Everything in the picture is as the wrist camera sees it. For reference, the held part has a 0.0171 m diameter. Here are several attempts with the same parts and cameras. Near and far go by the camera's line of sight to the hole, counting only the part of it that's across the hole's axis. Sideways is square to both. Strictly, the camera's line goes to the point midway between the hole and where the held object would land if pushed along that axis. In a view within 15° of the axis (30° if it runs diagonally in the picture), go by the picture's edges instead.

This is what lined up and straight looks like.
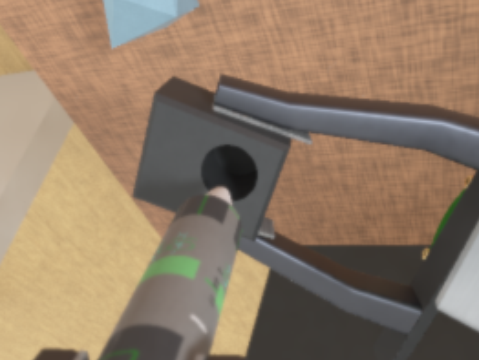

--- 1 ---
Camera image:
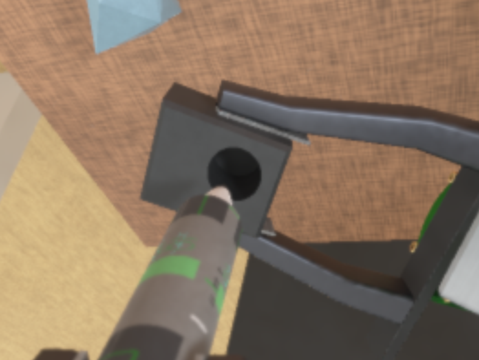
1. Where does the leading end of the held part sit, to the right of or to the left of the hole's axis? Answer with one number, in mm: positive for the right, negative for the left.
-2
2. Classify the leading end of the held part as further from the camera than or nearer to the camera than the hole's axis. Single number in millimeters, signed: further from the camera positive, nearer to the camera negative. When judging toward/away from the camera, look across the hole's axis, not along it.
-2

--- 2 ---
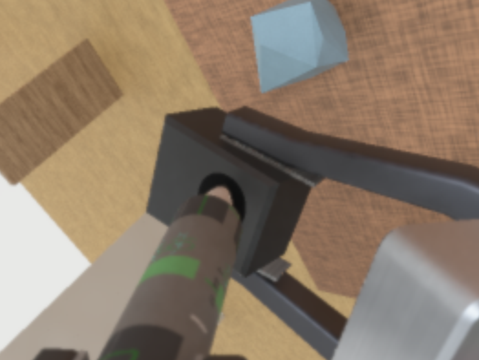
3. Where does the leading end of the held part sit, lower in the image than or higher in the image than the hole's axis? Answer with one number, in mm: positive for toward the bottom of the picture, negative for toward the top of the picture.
-4
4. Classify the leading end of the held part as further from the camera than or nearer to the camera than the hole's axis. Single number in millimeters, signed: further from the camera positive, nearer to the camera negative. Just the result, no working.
-4

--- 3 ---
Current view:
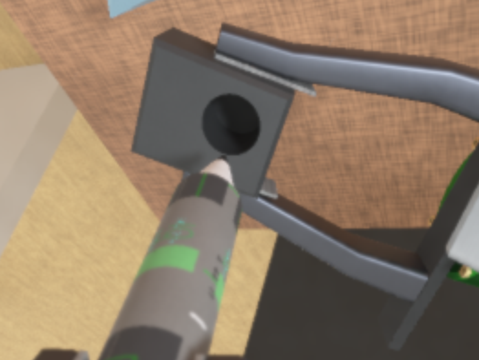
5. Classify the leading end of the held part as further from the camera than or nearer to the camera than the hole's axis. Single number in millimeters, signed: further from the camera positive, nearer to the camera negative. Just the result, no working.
5

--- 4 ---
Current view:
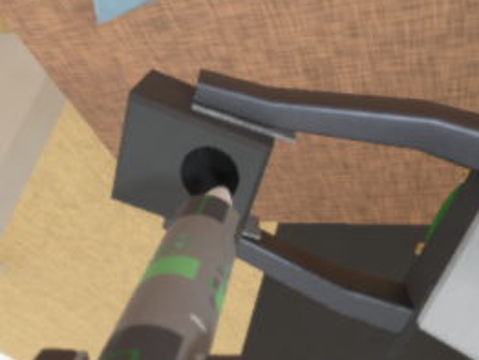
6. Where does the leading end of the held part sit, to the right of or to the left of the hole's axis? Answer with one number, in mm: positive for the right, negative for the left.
5
